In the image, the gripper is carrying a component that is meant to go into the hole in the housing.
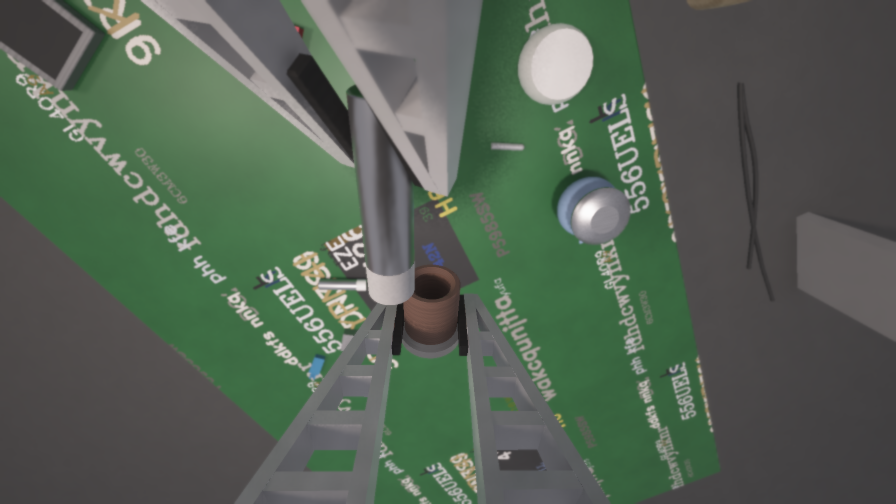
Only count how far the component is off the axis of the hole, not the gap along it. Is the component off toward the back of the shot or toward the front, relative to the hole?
Toward the front
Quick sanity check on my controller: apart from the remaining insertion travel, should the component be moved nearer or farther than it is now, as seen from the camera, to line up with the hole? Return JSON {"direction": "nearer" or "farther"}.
{"direction": "farther"}
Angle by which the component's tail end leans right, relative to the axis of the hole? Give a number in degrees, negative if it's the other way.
0
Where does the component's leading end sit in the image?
[391, 289]
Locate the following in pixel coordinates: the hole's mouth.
[431, 282]
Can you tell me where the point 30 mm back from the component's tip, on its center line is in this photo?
[384, 170]
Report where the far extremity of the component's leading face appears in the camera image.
[392, 275]
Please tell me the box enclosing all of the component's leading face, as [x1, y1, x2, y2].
[369, 275, 413, 305]
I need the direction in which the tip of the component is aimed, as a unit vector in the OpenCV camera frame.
[-0.06, 0.79, 0.61]
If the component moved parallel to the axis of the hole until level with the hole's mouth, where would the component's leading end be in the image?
[394, 323]
